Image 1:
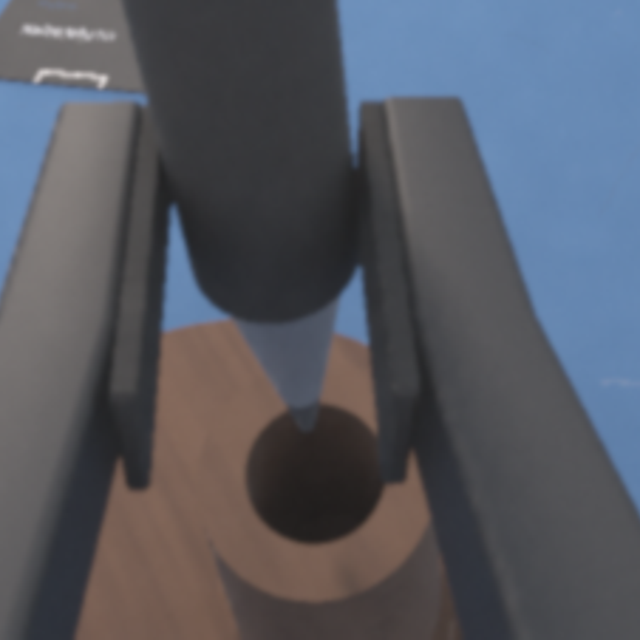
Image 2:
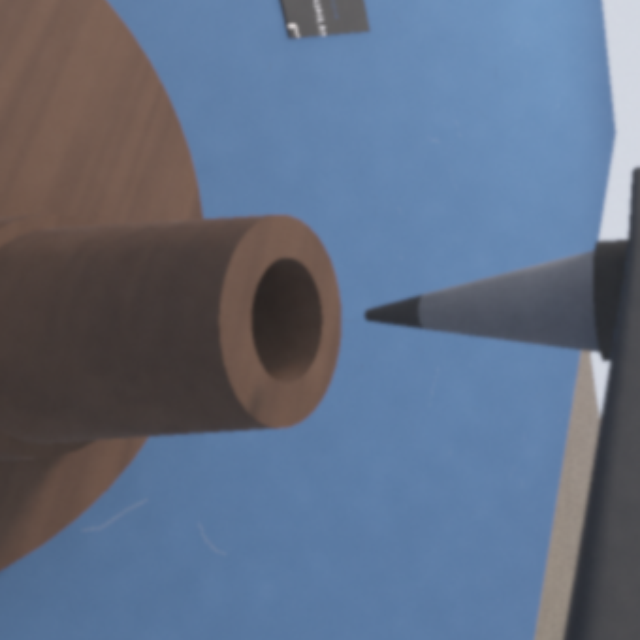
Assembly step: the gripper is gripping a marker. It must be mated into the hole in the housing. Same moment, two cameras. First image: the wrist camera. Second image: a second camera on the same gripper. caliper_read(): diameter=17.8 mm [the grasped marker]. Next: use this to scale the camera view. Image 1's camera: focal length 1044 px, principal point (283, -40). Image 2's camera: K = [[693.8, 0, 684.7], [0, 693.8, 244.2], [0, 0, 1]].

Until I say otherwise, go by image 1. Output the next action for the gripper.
It's lined up and straight, so guide it straight in.
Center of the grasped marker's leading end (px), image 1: (307, 424)
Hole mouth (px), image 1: (315, 470)
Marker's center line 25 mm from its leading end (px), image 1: (285, 303)
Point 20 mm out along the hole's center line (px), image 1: (300, 385)
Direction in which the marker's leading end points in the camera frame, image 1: [0.11, 0.79, 0.60]
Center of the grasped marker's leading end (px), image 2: (367, 315)
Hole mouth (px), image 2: (290, 319)
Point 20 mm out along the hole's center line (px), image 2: (425, 311)
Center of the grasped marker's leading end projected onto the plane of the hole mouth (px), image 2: (289, 320)
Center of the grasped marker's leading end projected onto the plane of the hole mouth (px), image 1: (315, 470)
